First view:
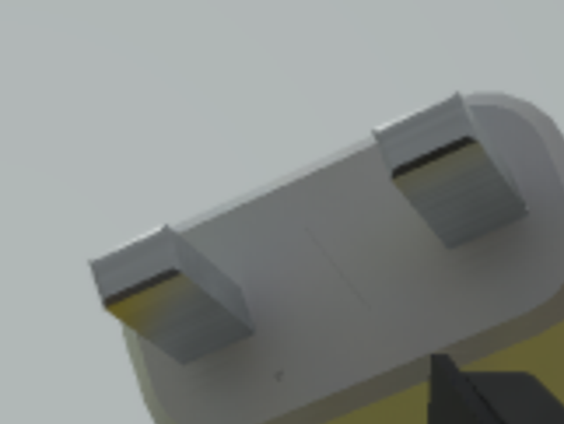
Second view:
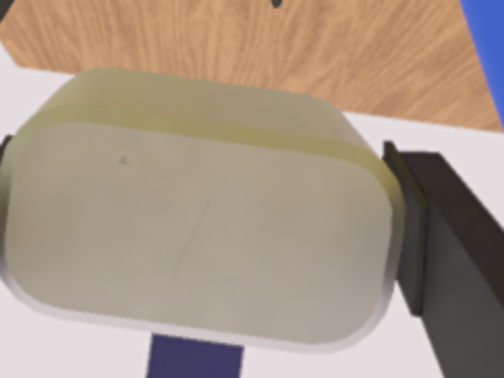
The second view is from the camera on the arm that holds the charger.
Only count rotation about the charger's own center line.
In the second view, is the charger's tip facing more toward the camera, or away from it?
away

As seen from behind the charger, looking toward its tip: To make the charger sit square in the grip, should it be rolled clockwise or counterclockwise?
counterclockwise

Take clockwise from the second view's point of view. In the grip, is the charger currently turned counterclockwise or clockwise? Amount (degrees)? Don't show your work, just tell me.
clockwise, 7°
